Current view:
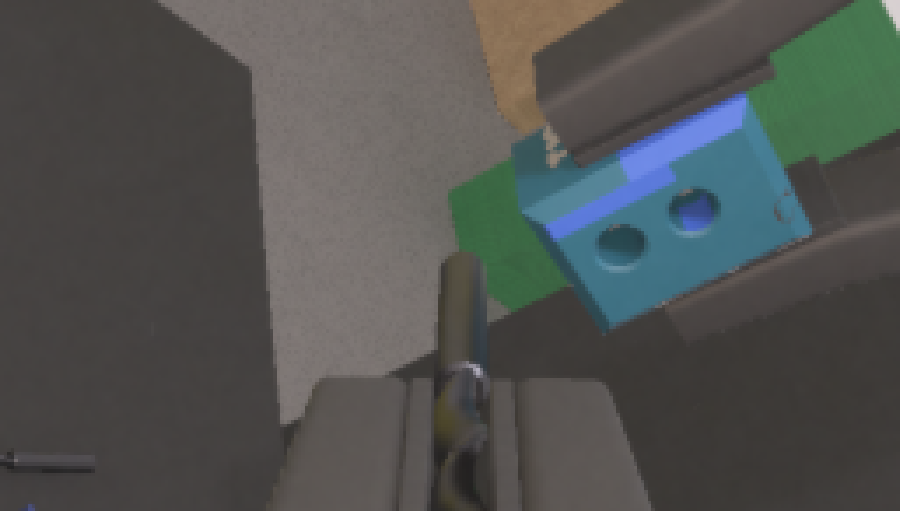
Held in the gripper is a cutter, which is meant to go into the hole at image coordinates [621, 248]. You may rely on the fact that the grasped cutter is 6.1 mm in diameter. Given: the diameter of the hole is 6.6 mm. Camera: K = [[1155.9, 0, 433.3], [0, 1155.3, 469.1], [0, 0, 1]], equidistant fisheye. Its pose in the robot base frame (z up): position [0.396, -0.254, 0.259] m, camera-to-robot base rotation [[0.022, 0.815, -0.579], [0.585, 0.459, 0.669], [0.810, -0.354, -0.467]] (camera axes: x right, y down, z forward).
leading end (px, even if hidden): (462, 270)
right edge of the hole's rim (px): (645, 244)
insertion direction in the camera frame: [-0.01, -0.69, 0.72]

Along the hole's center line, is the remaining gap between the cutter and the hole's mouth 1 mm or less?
yes
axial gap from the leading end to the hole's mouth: 0.6 mm
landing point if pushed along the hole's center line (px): (462, 267)

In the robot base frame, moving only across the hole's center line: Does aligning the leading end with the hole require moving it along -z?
no

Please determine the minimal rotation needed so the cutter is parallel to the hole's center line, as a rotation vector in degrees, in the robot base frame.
[0, 5, 11]

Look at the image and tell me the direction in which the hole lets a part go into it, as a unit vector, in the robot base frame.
[-0.98, 0.16, -0.10]

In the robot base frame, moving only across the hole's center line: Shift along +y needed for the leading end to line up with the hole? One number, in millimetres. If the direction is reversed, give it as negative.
9.7

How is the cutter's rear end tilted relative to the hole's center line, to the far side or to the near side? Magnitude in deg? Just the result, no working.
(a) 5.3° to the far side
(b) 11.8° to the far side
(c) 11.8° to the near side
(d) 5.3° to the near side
c
